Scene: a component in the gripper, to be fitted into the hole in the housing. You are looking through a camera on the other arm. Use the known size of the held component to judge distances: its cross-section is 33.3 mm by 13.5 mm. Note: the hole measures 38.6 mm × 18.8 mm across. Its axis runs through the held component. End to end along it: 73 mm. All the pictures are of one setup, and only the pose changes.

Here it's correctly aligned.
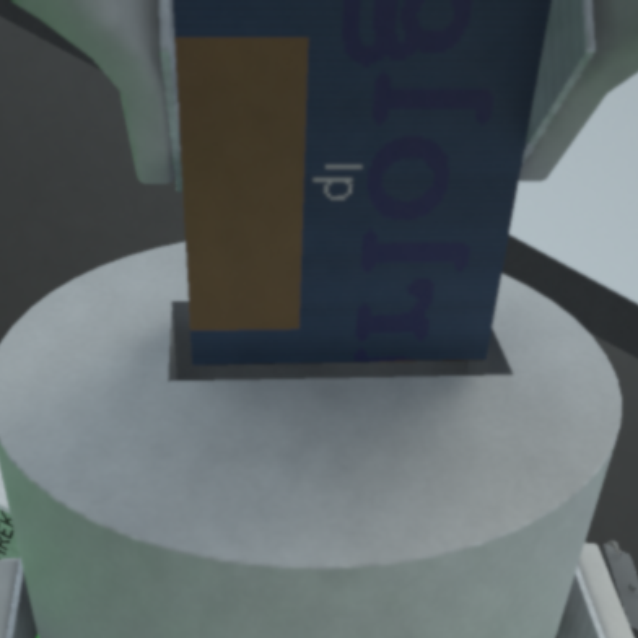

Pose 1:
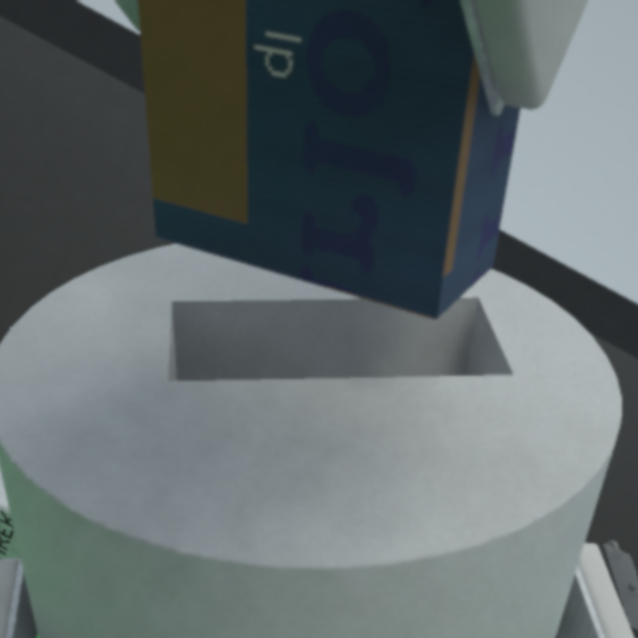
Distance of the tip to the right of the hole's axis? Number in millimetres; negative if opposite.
-2.0
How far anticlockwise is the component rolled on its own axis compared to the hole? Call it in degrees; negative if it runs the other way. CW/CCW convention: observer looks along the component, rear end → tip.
-35
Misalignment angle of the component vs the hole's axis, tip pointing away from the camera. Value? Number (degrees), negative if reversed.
0
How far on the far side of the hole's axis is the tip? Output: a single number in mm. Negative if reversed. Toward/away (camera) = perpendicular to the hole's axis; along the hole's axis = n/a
-5.0

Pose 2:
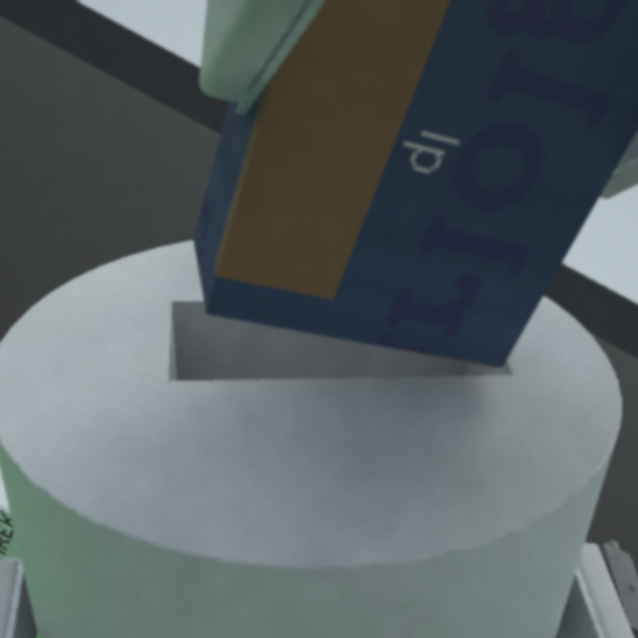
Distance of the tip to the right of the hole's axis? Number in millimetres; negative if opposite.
1.4
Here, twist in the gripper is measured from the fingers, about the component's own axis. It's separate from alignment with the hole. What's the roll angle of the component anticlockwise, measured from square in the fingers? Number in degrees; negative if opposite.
0
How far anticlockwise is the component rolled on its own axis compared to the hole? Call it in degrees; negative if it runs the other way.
6
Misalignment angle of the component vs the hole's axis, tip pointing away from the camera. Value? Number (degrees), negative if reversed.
3
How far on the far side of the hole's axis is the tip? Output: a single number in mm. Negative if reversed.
-6.8
